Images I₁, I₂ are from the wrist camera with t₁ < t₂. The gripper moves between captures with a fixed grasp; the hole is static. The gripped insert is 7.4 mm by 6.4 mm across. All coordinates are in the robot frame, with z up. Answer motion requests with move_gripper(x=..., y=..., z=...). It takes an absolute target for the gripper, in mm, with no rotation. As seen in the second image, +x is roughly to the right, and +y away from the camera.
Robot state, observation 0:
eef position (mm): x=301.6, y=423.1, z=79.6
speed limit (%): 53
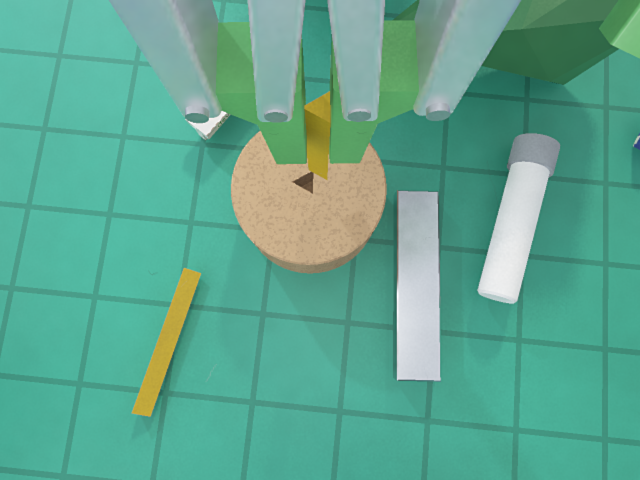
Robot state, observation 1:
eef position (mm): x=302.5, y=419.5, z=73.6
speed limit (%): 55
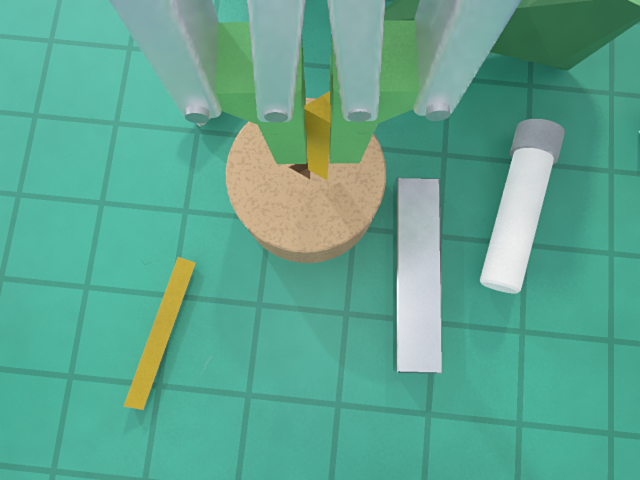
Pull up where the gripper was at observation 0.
x=301.6, y=423.1, z=79.6
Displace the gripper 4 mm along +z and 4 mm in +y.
move_gripper(x=302.5, y=423.5, z=77.6)
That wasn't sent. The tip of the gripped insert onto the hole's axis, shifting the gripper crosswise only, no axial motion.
move_gripper(x=296.3, y=421.8, z=73.6)
